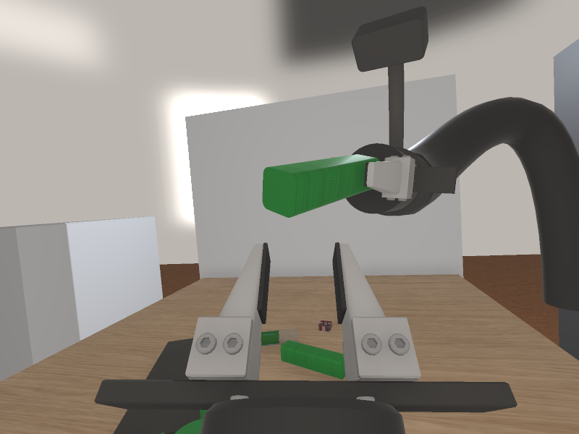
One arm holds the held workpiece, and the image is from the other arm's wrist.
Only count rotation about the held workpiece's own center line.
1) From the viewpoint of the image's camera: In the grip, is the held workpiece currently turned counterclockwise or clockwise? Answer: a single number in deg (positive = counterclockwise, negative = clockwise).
-10.1
